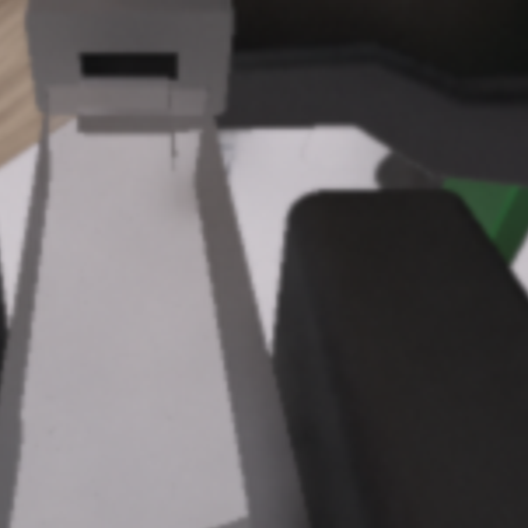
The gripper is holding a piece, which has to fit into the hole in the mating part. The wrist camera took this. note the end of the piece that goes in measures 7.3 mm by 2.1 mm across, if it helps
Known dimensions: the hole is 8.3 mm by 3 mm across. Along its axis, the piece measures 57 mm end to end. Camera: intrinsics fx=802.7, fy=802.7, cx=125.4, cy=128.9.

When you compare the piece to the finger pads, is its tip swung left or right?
Left

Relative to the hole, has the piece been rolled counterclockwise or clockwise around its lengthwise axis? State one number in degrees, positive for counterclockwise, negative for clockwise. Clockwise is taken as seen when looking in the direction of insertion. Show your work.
Across its tip, its midline runs from (78, 85) to (167, 86)
Matched to the hole, that would run from (78, 87) to (168, 84)
So it's rolled about 4° clockwise
Answer: -4

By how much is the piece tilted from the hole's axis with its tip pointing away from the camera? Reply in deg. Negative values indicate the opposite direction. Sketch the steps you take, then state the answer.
If it were straight, the piece would be seen about 43° from end-on
It's seen about 41° from end-on
Its tail end leans 43 - 41 = 2° closer to the camera, so its tip points farther from the camera
Answer: 2

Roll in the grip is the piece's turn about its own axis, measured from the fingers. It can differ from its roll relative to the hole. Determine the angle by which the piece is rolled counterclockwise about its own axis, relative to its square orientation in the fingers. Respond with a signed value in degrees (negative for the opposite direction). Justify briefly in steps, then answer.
Across its tip, its midline runs from (78, 85) to (167, 86)
Square in the fingers, that would run from (78, 87) to (168, 84)
So it's rolled about 4° clockwise
Answer: -4

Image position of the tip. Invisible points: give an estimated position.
(123, 85)

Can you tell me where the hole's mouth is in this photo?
(129, 66)

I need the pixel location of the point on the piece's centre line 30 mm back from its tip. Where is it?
(133, 442)

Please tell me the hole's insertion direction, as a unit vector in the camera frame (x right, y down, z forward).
[0.03, -0.72, 0.70]

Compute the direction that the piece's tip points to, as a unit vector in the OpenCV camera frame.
[-0.02, -0.69, 0.72]

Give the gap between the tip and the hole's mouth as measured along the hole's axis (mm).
2.3 mm

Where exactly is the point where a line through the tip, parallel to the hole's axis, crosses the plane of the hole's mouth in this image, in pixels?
(124, 67)
